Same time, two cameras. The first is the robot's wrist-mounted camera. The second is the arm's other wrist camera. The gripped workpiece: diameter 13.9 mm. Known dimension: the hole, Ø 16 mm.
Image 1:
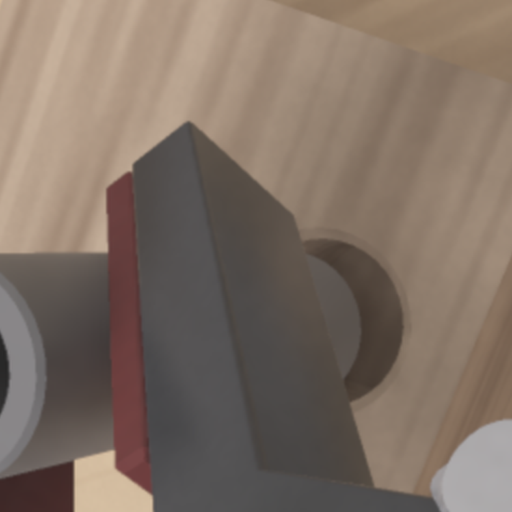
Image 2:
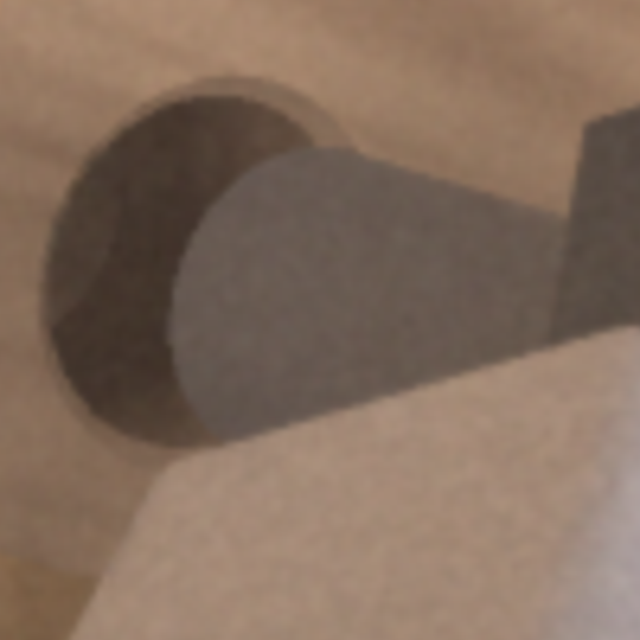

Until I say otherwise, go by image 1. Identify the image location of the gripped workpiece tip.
(287, 327)
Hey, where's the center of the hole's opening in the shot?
(317, 322)
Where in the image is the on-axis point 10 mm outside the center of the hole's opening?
(276, 327)
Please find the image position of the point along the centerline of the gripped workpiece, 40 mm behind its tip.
(57, 356)
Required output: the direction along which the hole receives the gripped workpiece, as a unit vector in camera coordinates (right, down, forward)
[0.51, 0.00, 0.86]
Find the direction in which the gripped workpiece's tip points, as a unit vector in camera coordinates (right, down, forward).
[0.51, 0.00, 0.86]
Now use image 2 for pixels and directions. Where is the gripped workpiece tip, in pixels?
(305, 304)
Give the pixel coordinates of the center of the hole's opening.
(215, 276)
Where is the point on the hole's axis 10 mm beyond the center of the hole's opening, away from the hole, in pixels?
(349, 323)
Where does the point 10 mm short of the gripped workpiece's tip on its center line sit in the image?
(446, 353)
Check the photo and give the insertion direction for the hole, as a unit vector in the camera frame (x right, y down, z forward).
[-0.68, -0.20, 0.70]
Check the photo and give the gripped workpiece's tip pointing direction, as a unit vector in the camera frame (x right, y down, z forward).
[-0.68, -0.20, 0.70]
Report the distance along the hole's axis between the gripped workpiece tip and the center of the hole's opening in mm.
7 mm
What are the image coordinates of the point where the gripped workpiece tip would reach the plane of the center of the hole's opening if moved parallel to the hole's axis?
(213, 273)
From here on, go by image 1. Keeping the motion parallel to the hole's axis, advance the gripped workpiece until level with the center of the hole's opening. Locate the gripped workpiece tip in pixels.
(315, 323)
